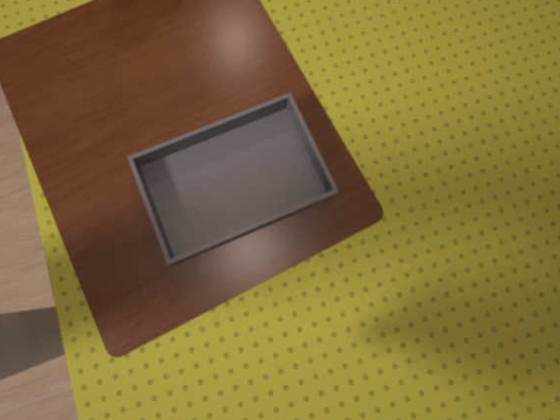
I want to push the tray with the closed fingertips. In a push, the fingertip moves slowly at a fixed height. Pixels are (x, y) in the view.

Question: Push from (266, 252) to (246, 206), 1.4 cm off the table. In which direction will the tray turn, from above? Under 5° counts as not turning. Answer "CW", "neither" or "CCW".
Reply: neither
